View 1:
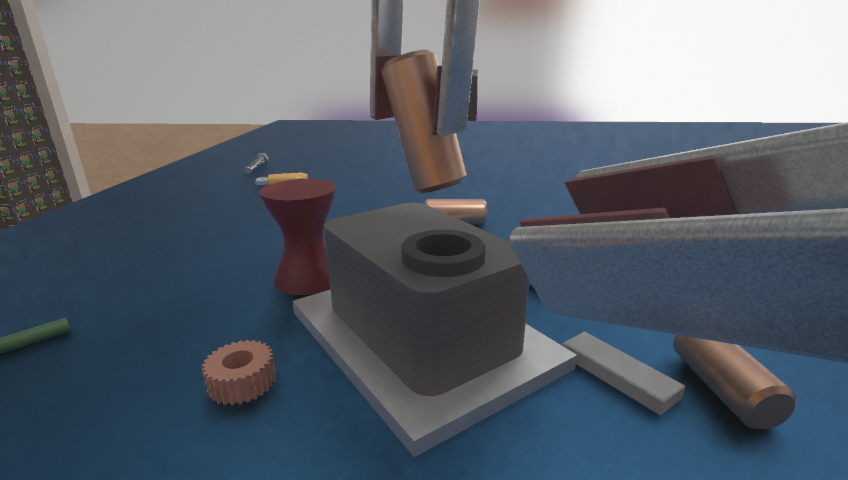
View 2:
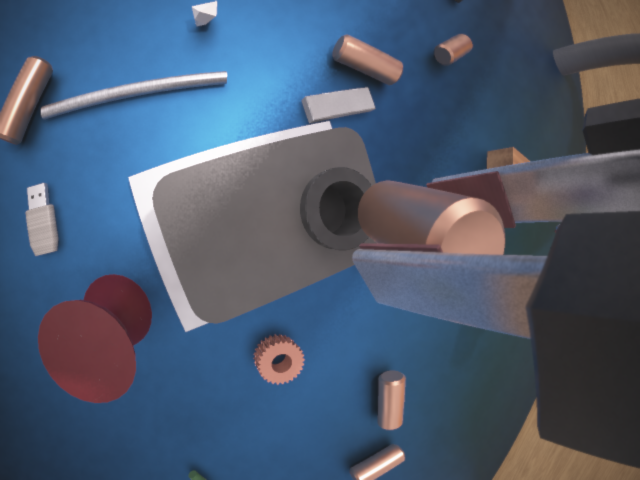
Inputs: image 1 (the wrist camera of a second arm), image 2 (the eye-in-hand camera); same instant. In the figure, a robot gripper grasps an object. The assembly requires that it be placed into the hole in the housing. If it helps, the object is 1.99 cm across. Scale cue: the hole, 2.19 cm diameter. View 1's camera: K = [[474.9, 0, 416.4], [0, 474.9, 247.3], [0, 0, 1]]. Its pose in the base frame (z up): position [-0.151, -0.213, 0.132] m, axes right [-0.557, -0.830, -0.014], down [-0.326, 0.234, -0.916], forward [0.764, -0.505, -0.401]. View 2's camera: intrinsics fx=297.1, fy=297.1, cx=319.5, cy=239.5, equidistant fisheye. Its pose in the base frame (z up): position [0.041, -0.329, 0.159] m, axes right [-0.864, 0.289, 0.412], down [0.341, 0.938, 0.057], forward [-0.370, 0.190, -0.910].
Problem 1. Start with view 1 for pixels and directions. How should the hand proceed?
Swing the object's tail end 15.3° right and 10.9° toward the camera, pivoting on its tip. Shift the object 0.9 mm right and 2.2 mm away from the camera. Then push it straight in.
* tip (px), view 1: (441, 187)
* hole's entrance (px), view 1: (443, 244)
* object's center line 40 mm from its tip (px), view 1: (412, 76)
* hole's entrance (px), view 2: (344, 208)
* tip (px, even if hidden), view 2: (385, 210)
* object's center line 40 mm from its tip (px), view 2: (455, 243)
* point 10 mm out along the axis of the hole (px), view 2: (358, 207)
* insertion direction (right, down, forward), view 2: [-0.41, -0.06, 0.91]
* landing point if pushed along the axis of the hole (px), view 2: (348, 212)
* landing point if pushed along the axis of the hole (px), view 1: (441, 246)
